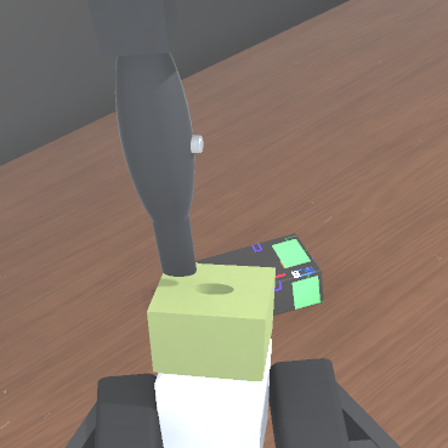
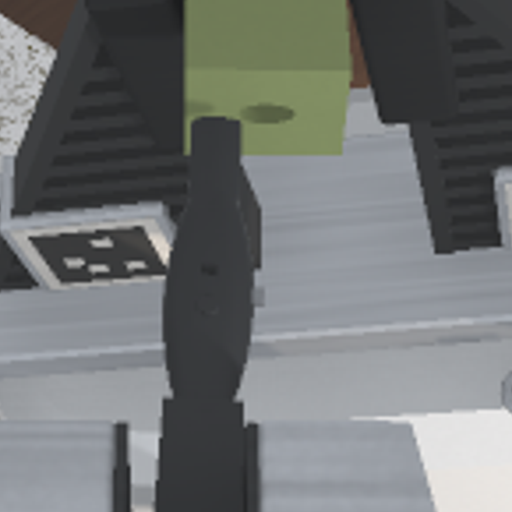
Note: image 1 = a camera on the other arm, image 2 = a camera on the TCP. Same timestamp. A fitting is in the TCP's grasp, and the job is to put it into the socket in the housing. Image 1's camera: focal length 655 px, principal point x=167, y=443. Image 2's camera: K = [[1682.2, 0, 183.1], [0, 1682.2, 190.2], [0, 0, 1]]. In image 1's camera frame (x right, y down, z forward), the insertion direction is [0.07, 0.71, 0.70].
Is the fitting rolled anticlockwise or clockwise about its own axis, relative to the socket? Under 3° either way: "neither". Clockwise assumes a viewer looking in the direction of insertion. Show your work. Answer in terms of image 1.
Across its tip, its midline runs from x=162, y=271 to x=196, y=272
Matched to the socket, that would run from x=162, y=271 to x=196, y=272
So it's rolled about 0°
Answer: neither

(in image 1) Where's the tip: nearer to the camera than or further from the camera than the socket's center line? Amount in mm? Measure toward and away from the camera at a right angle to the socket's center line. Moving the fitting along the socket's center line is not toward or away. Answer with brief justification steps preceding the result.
Image 1: tip at x=179, y=271, socket at x=213, y=288
Image 2: tip at x=216, y=121, socket at x=266, y=114
Let g be the gap along the axis, d the offset away from image 1's camera, and s the offset to the right in image 1
s ≈ -3.5 mm
In image 1 it looks 1.9 mm out along the axis: 0.85 g + 0.53 d + 0.02 s = 1.9
In image 2 it looks 0.4 mm out along the axis: 0.76 g - 0.64 d - 0.09 s = 0.4
Solving: g = 1.4 mm, d = 1.5 mm
Answer: further, 1.5 mm

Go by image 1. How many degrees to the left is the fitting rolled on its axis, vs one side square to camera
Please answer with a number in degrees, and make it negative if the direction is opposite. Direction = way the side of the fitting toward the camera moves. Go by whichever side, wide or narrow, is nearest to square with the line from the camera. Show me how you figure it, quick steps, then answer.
Across its tip, its midline runs from x=162, y=271 to x=196, y=272
Square to the camera, that would run from x=162, y=274 to x=196, y=268
So it's rolled about 17° to the left
Answer: 17

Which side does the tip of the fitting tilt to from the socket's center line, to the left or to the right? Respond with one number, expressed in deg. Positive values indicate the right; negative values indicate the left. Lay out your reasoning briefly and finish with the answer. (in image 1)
Tip at x=179, y=271
20 mm back along its center line: x=146, y=75
If it were straight, that would be at x=166, y=57
The difference has a component of 19.8 px to the left
At about 12.21 px/mm, that's 19.8 / 12.21 = 1.6 mm
Its back end leans asin(1.6 / 20) = 5° that way, so its tip points to the right
Answer: 5

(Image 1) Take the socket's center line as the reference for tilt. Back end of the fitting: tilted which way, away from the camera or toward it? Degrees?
Toward the camera, 9°

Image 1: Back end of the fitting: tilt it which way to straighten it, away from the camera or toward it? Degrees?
Away from the camera, 9°

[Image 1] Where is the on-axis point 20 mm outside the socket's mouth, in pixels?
x=209, y=78

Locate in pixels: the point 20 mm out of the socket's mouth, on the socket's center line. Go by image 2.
x=274, y=340

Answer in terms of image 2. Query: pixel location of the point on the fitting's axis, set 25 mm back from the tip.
x=201, y=445

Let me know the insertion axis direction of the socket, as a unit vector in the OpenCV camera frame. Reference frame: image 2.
[0.00, -0.79, 0.62]

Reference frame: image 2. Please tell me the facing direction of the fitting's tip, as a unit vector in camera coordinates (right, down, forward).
[0.05, -0.88, 0.47]

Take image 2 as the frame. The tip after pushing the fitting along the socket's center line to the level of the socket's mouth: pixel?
x=216, y=107

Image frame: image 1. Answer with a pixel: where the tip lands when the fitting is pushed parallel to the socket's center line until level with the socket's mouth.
x=180, y=283
